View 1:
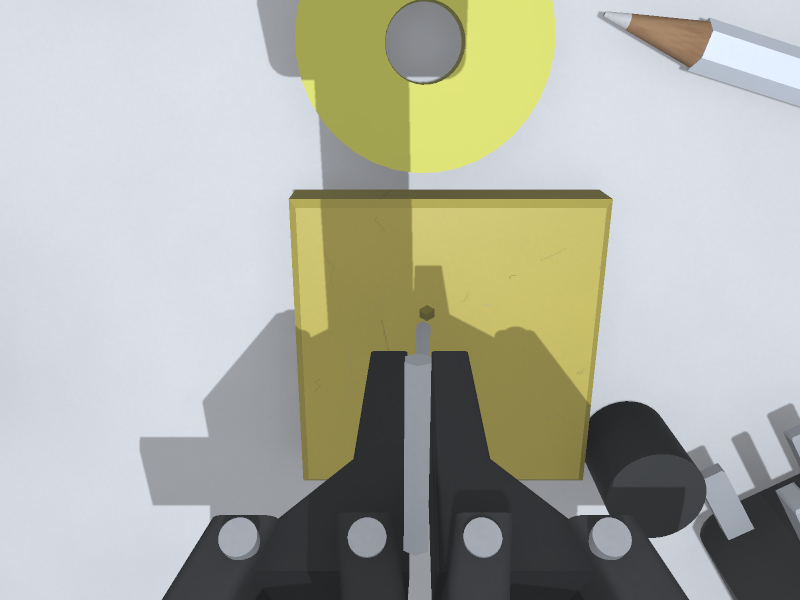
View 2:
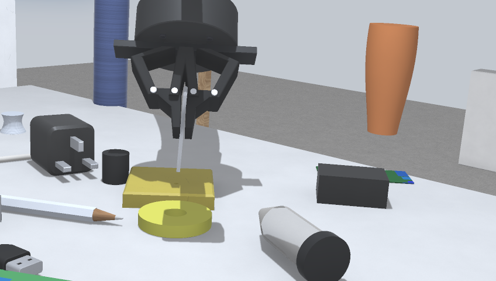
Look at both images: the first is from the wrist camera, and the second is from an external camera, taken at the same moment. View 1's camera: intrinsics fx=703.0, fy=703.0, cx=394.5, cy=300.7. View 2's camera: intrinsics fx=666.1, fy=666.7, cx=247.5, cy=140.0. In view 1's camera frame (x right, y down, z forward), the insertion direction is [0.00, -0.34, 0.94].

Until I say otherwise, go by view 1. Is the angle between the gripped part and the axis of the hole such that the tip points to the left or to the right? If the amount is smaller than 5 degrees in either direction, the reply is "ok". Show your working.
Tip at [423, 328]
50 mm back along its center line: [418, 474]
If it were straight, that would be at [438, 475]
The difference has a component of 19.8 px to the left
At about 7.79 px/mm, that's 19.8 / 7.79 = 2.5 mm
Its tail end leans asin(2.5 / 50) = 3° that way, so its tip points to the right
Final answer: ok
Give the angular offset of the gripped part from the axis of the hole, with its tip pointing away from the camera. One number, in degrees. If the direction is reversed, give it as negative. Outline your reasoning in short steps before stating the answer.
If it were straight, the gripped part would be seen about 22° from end-on
It's seen about 22° from end-on
Its tail end leans 22 - 22 = 0°
Final answer: 0
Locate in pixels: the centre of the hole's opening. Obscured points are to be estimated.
[426, 313]
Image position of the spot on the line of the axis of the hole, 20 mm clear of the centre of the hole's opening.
[431, 352]
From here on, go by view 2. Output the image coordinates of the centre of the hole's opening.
[176, 183]
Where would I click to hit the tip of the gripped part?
[178, 171]
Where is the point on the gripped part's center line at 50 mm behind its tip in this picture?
[184, 104]
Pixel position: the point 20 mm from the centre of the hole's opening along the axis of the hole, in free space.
[177, 157]
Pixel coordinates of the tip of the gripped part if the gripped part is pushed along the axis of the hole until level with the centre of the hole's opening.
[177, 183]
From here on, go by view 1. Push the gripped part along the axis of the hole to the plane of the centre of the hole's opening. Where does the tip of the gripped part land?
[421, 311]
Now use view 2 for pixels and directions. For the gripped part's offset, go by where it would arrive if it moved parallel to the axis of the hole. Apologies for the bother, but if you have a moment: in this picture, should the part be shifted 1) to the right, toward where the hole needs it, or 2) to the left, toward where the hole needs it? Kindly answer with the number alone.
2
